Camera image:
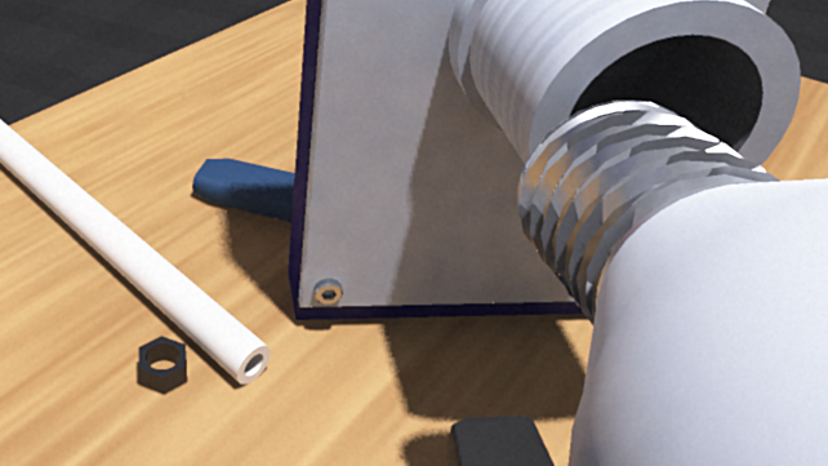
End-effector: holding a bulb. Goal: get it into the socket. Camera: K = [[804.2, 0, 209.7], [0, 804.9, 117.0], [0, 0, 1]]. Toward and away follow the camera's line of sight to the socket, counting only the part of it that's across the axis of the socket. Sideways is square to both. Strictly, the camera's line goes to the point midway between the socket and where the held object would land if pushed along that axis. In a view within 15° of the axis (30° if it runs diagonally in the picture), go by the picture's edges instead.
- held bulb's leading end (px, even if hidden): [608, 185]
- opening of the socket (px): [662, 122]
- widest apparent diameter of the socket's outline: 212 px
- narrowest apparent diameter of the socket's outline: 148 px
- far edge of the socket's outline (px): [707, 177]
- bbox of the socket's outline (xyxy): [564, 35, 762, 200]
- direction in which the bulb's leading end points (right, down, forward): [0.00, -0.36, 0.93]
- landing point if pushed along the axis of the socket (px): [587, 158]

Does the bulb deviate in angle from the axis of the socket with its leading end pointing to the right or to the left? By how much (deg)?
left, 6 degrees

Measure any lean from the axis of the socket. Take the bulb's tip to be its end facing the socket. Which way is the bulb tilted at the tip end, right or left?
Left

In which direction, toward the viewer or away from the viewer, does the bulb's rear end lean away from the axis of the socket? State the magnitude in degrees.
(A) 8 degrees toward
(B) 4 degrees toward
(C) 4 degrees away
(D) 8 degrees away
A

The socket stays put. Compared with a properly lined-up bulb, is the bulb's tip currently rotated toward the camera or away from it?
The tip is rotated 8° away from the camera.
